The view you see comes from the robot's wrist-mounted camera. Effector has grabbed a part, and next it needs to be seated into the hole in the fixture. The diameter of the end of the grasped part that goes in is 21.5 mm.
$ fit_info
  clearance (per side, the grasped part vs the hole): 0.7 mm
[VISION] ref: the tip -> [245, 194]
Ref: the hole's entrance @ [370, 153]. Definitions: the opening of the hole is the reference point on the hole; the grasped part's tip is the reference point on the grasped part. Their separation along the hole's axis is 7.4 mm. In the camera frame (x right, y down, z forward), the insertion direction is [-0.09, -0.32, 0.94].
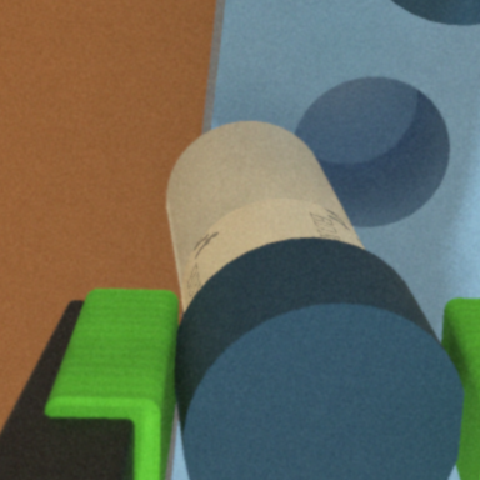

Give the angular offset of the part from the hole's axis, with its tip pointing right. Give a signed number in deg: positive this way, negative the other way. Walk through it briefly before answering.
Tip at [245, 194]
50 mm back along its center line: [307, 376]
If it were straight, that would be at [265, 384]
The difference has a component of 42.6 px right
At about 10.26 px/mm, that's 42.6 / 10.26 = 4.2 mm
Its rear end leans asin(4.2 / 50) = 5° that way, so its tip points left
=> -5
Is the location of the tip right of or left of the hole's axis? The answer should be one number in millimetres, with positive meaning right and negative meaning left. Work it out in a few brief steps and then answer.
Tip at [245, 194], hole at [370, 153]
Gap along the axis ≈ 7.4 mm
Pushed straight in, it lands at [243, 174]
Its miss has a component of 128.9 px left
Scale that way ≈ 7.02 px/mm
Offset = 128.9 / 7.02 = 18.4 mm
=> -18.4
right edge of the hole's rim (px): [448, 134]
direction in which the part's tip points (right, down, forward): [-0.18, -0.31, 0.93]
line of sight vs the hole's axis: 21°
